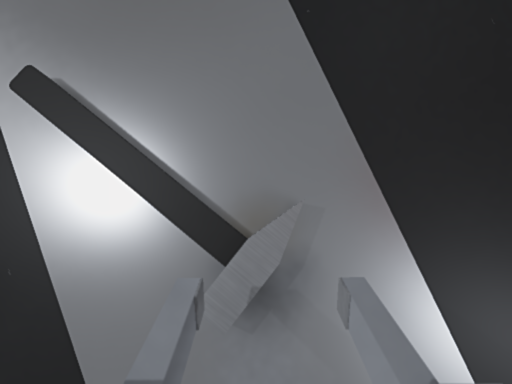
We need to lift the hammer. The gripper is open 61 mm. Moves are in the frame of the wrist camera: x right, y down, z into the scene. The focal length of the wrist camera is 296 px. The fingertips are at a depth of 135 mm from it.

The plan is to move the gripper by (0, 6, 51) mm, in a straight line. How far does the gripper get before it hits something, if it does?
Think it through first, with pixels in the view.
Path of the gripper's tip: (270, 293) to (266, 275)
Height above the table: 67 mm to 15 mm
After 40 mm, a finger hits the hammer at (215, 291).
Answer: About 40 mm

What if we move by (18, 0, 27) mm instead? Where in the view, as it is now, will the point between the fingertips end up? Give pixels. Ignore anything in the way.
(301, 276)

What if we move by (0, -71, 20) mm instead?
(268, 145)
